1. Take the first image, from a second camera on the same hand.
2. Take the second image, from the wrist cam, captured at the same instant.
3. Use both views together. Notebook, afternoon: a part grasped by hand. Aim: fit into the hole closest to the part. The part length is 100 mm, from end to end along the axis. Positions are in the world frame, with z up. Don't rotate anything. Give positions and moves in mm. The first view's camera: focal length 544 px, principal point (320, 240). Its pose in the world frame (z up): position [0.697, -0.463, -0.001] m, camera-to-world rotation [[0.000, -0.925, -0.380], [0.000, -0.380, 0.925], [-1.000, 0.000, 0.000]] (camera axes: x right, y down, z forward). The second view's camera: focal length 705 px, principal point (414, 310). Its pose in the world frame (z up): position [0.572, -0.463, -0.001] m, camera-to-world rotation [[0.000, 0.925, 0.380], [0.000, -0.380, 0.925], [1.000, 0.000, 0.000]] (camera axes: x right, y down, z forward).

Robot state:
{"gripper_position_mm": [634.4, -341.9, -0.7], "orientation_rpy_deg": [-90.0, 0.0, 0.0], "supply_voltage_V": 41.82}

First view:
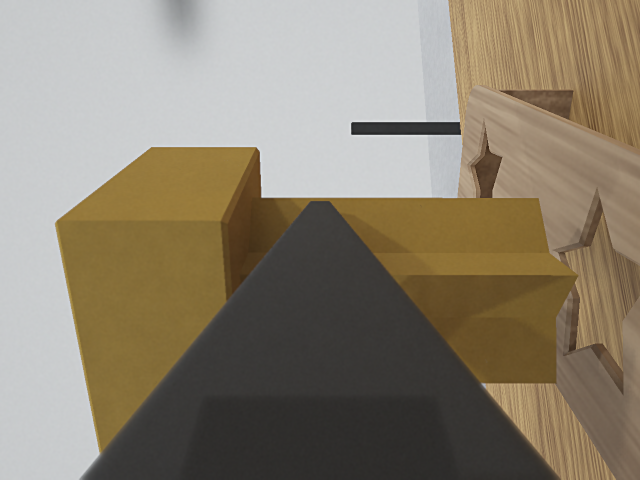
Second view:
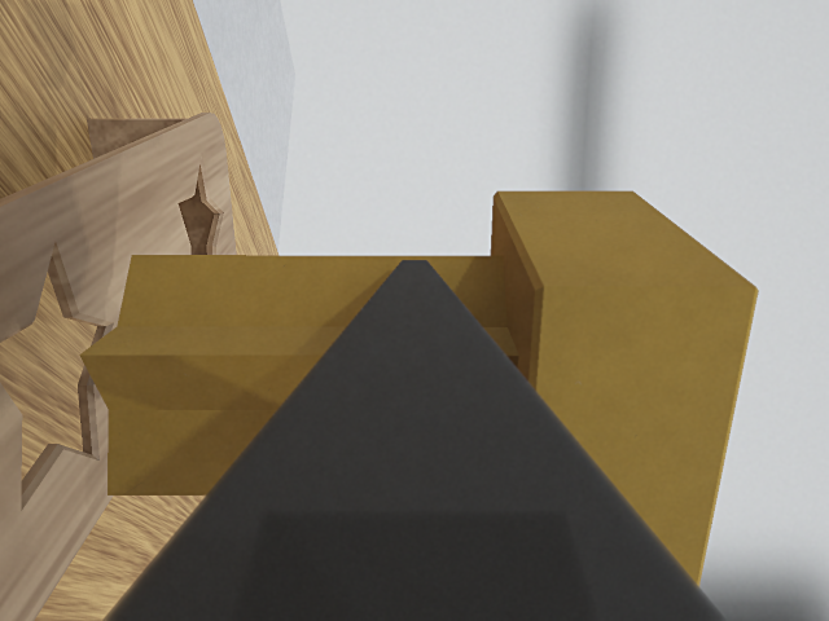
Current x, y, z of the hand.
[634.4, -341.9, -0.7]

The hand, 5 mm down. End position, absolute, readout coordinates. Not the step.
[634.4, -341.9, -5.7]

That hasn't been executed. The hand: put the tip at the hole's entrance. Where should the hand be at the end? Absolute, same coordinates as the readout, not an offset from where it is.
[634.4, -342.0, -14.7]
